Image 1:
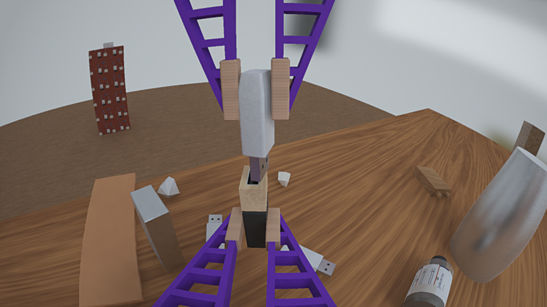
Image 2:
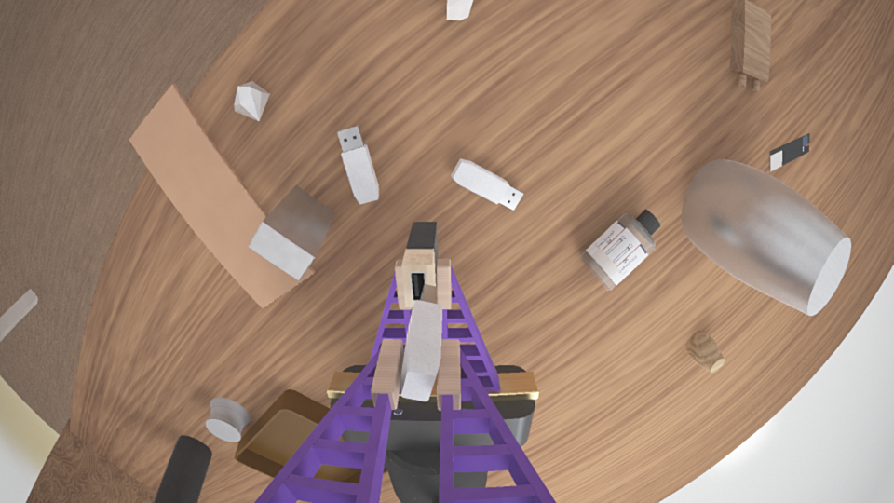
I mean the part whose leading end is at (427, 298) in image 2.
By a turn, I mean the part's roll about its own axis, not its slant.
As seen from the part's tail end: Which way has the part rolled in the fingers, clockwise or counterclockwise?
clockwise
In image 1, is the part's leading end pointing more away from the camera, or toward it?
away
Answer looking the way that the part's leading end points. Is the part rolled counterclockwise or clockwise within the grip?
clockwise
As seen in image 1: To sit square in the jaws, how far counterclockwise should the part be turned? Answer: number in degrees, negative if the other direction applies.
15
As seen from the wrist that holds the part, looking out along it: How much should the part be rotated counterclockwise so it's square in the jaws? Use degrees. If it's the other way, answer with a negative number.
15
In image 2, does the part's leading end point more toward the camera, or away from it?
away
